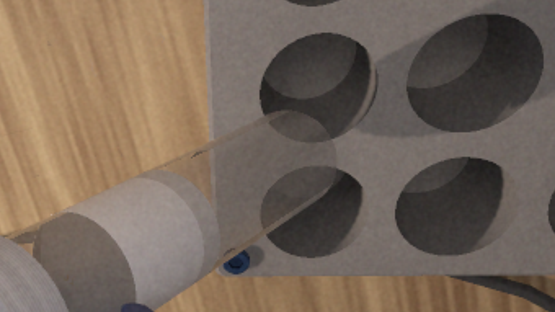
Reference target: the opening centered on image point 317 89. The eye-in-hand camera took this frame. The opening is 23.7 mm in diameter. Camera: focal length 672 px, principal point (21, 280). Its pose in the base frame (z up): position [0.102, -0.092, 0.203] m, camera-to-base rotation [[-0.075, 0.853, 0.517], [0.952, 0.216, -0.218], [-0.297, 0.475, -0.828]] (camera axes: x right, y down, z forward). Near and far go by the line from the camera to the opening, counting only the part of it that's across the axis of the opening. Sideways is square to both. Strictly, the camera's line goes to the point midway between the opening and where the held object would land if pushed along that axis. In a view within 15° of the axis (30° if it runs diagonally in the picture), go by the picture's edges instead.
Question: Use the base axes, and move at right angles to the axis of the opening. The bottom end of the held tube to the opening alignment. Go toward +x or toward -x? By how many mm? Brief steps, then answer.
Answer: Move to the right ≈ 7.7 mm, along [-0.42, 0.91, 0.00]
Move further from the camera ≈ -9.2 mm, along [0.91, 0.42, 0.00]
x: 7.7 × -0.42 + -9.2 × 0.91 = -11.6 mm
Answer: 11.6 mm -x

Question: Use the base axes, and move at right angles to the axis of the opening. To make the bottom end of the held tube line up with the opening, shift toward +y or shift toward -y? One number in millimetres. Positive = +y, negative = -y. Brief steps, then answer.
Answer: Move to the right ≈ 7.7 mm, along [-0.42, 0.91, 0.00]
Move further from the camera ≈ -9.2 mm, along [0.91, 0.42, 0.00]
y: 7.7 × 0.91 + -9.2 × 0.42 = 3.1 mm
Answer: 3.1

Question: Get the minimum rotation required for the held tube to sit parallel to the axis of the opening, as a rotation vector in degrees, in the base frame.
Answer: [-28, -4, 0]

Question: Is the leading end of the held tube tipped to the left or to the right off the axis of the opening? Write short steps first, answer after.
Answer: Leading end at (289, 158)
50 mm back along its center line: (145, 240)
If it were straight, that would be at (300, 267)
The difference has a component of 149.8 px to the left
At about 6.54 px/mm, that's 149.8 / 6.54 = 22.9 mm
Its tail end leans asin(22.9 / 50) = 27° that way, so its leading end points to the right
Answer: Right

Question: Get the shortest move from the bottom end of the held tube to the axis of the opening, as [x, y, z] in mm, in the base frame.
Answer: [-11.6, 3.2, 0.0]

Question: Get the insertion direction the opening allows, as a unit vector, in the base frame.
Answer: [0.00, 0.00, -1.00]

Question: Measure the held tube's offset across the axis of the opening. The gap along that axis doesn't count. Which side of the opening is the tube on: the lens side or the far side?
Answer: the far side

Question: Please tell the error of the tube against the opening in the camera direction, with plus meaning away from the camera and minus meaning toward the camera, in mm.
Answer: +9.2 mm

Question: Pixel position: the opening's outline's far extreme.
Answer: (325, 141)

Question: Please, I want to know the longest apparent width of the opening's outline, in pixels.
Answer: 122

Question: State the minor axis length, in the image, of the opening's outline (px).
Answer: 105

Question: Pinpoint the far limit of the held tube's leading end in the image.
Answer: (294, 201)

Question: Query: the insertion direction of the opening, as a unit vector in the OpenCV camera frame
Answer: [0.30, -0.48, 0.83]

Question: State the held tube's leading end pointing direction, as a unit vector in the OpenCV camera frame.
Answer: [0.71, -0.38, 0.59]

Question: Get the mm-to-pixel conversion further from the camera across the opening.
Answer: 4.5

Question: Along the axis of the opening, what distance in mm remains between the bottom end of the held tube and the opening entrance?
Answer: Unclear when looking along the axis: roughly 12 to 29 mm. A look from the side would settle it.

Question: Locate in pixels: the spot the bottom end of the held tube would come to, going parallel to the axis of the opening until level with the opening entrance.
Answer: (287, 138)

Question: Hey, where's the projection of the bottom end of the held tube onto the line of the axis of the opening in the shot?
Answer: (321, 107)

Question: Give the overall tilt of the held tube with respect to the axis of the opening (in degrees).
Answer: 28
